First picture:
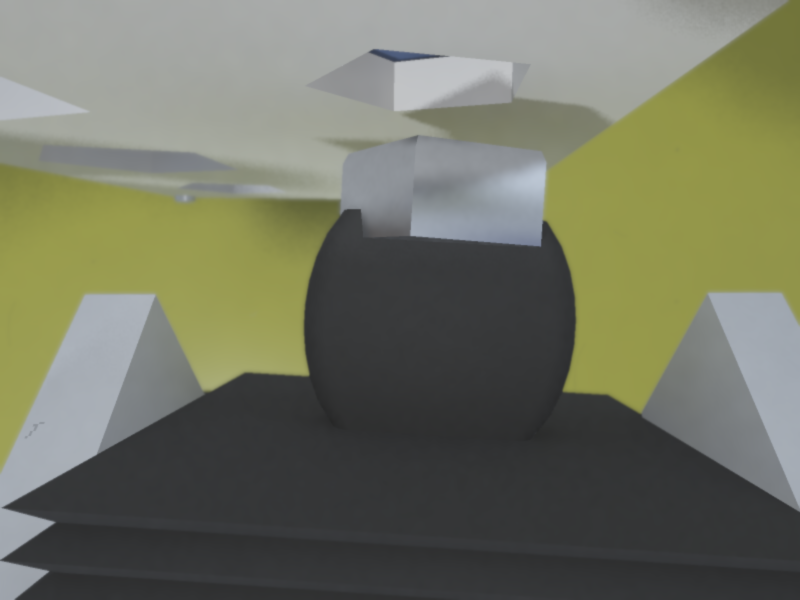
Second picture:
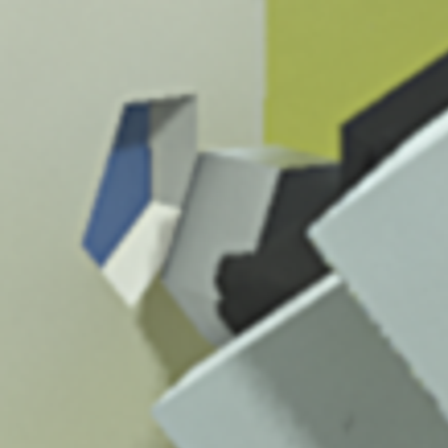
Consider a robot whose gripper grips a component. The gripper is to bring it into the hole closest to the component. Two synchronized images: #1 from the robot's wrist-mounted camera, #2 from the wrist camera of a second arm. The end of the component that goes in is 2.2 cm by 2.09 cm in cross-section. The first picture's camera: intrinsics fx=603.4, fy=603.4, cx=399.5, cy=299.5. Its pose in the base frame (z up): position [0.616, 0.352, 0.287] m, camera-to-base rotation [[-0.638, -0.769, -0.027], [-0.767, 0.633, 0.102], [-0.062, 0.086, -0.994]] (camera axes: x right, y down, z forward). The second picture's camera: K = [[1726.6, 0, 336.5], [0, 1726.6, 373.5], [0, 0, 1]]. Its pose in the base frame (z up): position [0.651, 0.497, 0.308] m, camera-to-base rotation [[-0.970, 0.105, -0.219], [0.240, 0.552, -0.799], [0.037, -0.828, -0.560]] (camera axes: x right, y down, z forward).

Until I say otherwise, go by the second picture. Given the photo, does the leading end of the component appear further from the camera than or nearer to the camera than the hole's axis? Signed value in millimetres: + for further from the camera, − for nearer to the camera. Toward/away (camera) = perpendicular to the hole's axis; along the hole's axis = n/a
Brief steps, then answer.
The second picture: tip at (219,235), hole at (147,193)
The first picture: tip at (448,159), hole at (422,85)
Let g be the gap along the axis, d the offset away from the second picture's camera, and s the offset downward in the second picture
s ≈ 2.1 mm
In the second picture it looks 8.2 mm out along the axis: 0.88 g + 0.47 d = 8.2
In the first picture it looks 3.0 mm across the axis (right is positive): 0.86 d - 0.52 s = 3.0
Solving: g = 6.8 mm, d = 4.8 mm
Answer: +4.8
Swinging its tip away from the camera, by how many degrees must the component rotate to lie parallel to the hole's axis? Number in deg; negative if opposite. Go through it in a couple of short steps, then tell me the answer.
Tip at (219,235)
10 mm back along its center line: (303,257)
If it were straight, that would be at (305,260)
The difference has a component of 2.5 px nearer to the camera
At about 3.85 px/mm, that's 2.5 / 3.85 = 0.6 mm
Its tail end leans asin(0.6 / 10) = 3° that way, so its tip points further from the camera
Answer: -3
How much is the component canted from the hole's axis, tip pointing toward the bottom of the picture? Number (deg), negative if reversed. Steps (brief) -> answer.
Tip at (219,235)
10 mm back along its center line: (303,257)
If it were straight, that would be at (305,260)
The difference has a component of 2.3 px toward the top of the picture
At about 9.95 px/mm, that's 2.3 / 9.95 = 0.2 mm
Its tail end leans asin(0.2 / 10) = 1° that way, so its tip points toward the bottom of the picture
Answer: +1
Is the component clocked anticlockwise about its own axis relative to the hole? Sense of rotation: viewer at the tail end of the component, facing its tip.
No
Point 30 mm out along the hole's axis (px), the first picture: (417,374)
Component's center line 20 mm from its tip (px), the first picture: (437,339)
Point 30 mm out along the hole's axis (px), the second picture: (416,269)
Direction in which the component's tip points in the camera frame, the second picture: [-0.87, -0.25, 0.41]
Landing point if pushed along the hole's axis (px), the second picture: (163,219)
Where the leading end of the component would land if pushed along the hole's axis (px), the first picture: (449,96)
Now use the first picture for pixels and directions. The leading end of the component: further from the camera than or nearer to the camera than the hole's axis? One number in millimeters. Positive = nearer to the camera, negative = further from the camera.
-4.3
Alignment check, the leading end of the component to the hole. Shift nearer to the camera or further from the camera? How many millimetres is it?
4.3 mm nearer
